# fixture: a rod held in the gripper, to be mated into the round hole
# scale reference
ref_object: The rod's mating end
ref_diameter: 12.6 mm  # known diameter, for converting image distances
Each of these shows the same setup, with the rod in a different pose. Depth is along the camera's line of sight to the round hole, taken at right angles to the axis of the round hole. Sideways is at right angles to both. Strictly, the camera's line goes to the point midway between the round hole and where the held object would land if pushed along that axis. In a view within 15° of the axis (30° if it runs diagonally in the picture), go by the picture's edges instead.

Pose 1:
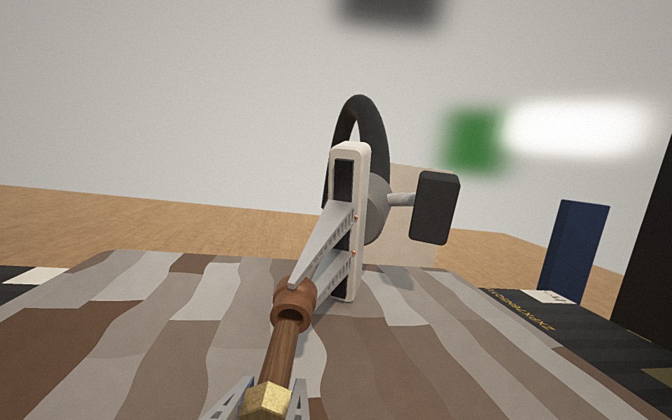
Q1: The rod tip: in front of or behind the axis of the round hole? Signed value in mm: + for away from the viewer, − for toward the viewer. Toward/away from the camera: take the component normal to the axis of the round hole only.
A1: -2.7
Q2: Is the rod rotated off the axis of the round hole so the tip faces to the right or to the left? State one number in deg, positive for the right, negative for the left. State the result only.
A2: 0

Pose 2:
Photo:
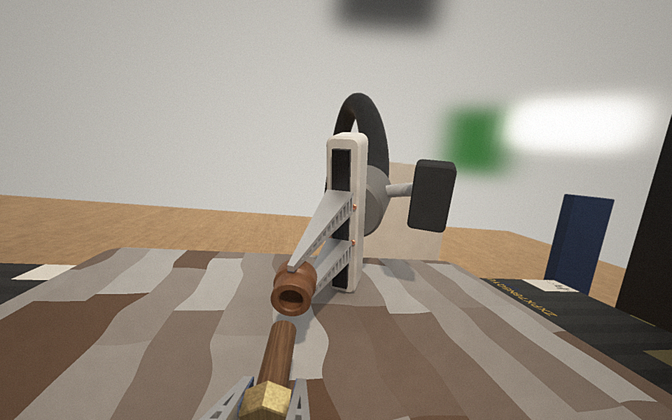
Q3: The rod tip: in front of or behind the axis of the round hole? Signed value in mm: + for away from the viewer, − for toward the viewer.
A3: 4.4
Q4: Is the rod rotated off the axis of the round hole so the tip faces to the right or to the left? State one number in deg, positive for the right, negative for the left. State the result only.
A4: -2

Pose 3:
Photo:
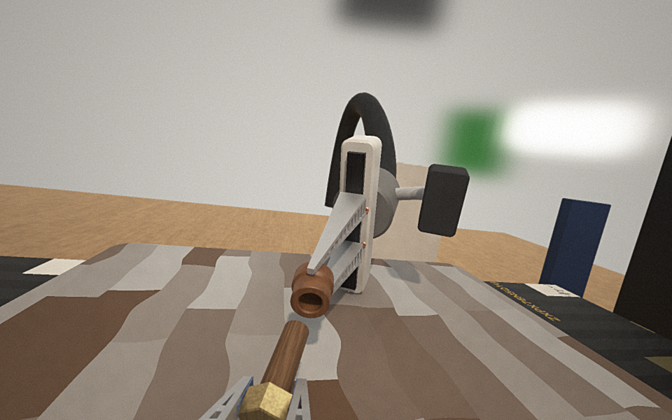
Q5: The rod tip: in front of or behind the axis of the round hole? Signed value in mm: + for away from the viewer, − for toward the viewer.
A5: 1.6
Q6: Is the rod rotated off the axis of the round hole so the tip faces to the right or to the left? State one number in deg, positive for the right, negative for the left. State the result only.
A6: 8

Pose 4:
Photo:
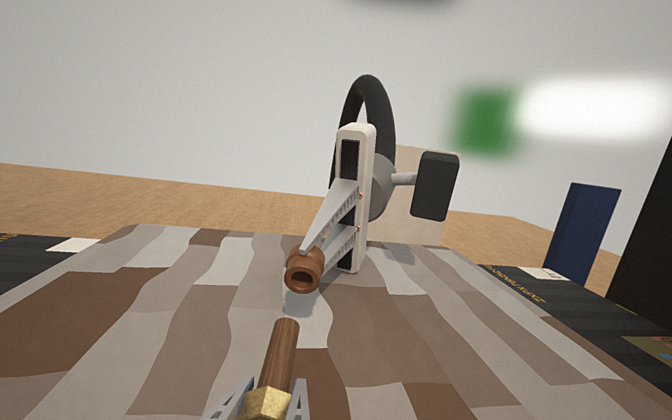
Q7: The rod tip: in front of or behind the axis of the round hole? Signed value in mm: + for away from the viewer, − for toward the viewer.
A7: -2.1
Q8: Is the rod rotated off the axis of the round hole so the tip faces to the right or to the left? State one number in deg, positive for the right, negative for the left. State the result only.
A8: -1

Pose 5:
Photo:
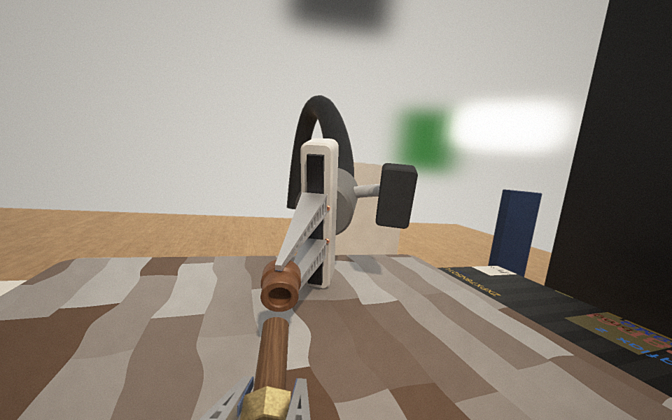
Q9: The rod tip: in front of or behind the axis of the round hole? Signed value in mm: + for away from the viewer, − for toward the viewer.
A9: -5.9

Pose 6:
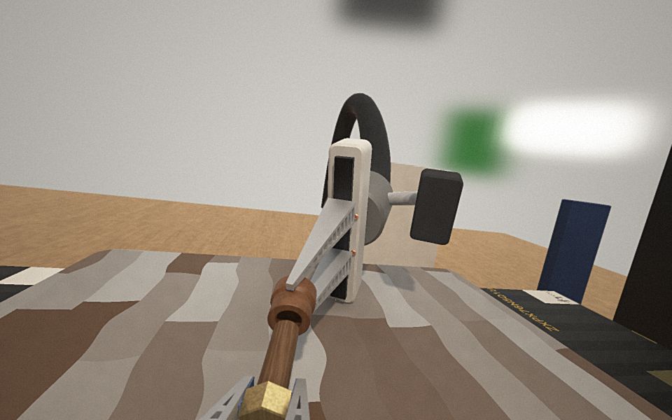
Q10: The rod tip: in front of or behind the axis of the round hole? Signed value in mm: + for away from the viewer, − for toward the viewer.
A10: 0.0
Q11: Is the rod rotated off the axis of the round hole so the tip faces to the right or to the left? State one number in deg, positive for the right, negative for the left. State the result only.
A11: 0

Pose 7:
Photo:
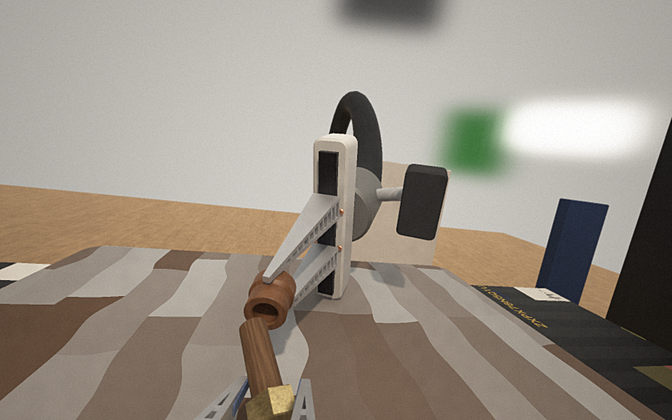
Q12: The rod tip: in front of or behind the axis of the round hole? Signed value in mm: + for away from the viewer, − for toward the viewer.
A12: -0.3
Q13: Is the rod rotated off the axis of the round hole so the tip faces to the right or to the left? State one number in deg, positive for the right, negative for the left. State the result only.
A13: -29
